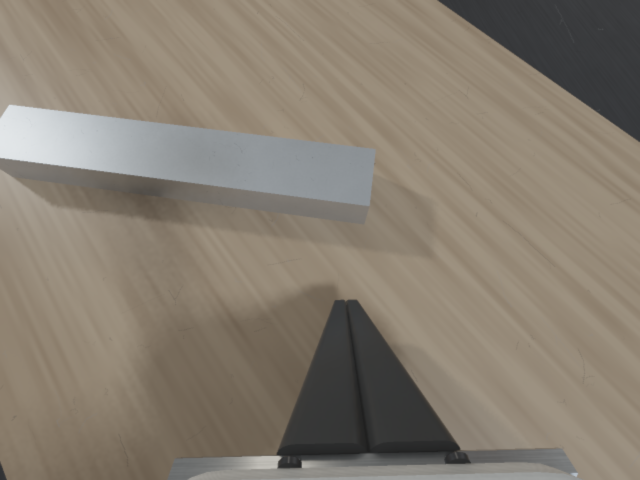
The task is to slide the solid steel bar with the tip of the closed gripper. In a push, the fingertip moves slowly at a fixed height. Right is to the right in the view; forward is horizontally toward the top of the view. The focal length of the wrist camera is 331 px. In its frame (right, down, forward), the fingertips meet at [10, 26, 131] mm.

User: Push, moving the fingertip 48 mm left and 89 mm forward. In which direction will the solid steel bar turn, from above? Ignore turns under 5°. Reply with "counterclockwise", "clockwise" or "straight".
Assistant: counterclockwise
